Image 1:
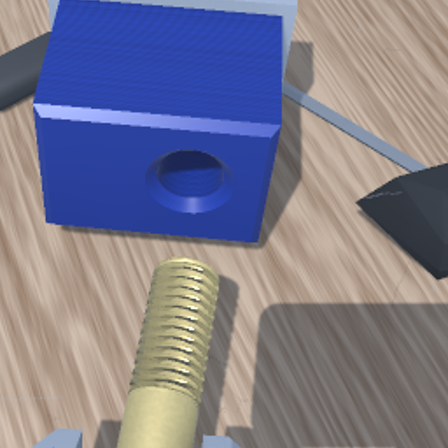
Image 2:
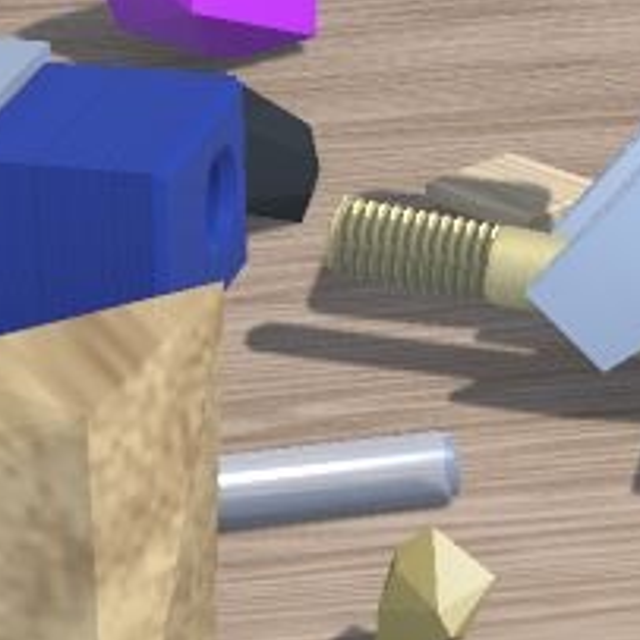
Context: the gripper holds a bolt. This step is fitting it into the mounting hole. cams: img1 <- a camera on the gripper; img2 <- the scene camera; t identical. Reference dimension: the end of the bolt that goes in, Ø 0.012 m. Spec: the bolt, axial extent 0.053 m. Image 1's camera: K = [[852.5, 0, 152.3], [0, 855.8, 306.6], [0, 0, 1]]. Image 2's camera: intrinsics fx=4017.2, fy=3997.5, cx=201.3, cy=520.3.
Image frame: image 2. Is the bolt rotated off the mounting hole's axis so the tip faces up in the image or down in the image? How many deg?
up, 6.2 degrees
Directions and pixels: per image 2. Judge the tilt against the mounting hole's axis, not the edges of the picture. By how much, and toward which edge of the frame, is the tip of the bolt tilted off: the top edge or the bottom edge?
6.2° toward the top edge
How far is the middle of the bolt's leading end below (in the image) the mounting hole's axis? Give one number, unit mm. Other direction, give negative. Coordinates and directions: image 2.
3.8
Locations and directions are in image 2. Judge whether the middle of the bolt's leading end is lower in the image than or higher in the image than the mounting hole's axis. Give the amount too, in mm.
lower, 3.8 mm
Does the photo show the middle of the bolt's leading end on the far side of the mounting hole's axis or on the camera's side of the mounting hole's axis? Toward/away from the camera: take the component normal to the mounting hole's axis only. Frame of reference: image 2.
far side
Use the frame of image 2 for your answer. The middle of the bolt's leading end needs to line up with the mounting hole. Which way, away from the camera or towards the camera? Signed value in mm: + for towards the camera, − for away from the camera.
2.7
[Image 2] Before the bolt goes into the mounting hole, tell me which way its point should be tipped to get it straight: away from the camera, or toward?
Toward
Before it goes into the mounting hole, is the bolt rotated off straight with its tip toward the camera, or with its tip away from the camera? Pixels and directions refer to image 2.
It's rotated with its tip away from the camera.
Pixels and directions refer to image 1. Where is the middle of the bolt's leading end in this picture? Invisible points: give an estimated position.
[186, 274]
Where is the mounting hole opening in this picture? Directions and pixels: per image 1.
[189, 182]
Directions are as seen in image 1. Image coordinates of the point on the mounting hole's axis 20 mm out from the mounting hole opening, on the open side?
[181, 269]
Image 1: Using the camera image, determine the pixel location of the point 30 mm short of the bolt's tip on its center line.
[157, 434]
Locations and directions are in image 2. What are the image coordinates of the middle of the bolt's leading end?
[338, 233]
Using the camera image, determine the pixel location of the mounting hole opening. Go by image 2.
[221, 198]
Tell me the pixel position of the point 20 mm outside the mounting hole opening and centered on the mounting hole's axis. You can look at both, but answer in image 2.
[352, 208]
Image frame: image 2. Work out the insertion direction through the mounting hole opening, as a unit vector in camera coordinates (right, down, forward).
[-0.96, -0.10, 0.27]
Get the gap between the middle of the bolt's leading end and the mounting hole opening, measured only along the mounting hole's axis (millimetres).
17.5 mm
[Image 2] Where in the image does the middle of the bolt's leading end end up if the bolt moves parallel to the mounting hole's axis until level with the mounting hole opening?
[223, 224]
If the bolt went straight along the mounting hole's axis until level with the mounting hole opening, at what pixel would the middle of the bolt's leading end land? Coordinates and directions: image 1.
[193, 200]
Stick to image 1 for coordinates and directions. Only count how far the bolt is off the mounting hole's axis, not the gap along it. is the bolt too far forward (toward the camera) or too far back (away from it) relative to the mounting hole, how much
too far back, 4.5 mm
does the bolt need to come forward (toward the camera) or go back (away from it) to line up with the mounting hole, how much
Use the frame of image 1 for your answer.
forward, 4.5 mm
